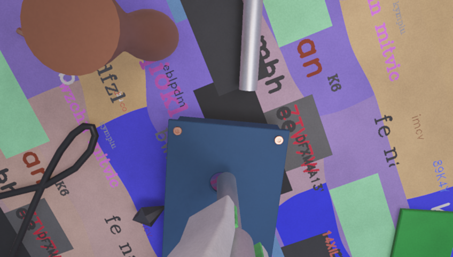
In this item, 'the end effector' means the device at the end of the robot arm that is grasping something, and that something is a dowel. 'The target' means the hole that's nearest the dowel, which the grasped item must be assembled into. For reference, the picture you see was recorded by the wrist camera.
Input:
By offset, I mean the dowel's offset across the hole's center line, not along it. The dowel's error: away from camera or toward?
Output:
Toward the camera.

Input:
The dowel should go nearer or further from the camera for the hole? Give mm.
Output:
Further, 5.8 mm.

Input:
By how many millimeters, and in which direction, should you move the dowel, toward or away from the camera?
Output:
5.8 mm away from the camera

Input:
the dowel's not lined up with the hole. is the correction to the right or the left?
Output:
to the left

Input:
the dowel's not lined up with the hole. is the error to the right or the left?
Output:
to the right
